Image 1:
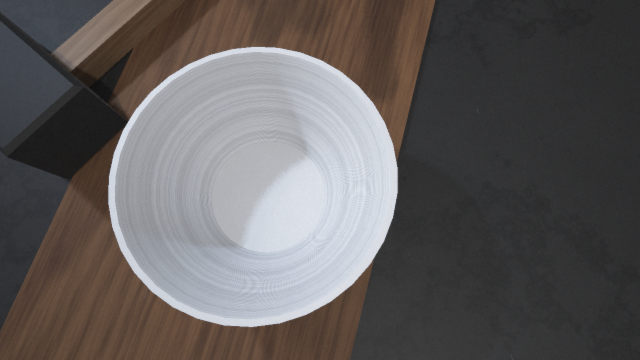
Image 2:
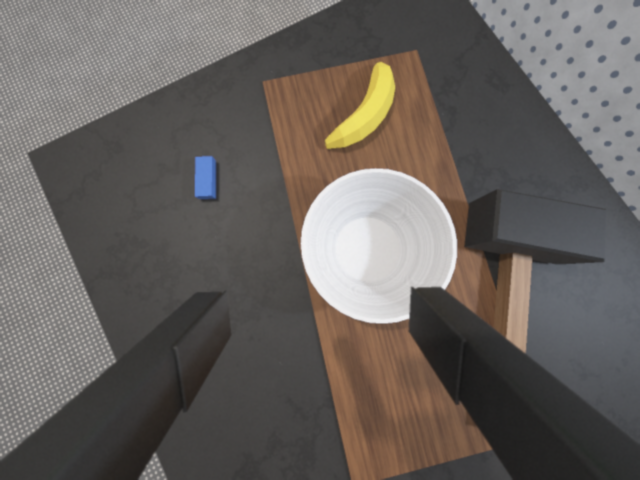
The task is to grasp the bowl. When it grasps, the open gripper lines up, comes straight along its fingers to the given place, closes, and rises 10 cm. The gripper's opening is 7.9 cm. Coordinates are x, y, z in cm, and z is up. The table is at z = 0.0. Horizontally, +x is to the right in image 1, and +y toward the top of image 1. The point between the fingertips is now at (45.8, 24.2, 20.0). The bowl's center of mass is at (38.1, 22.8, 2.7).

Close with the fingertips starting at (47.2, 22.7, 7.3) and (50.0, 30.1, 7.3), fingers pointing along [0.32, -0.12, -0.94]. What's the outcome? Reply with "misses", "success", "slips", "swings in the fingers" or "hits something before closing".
misses
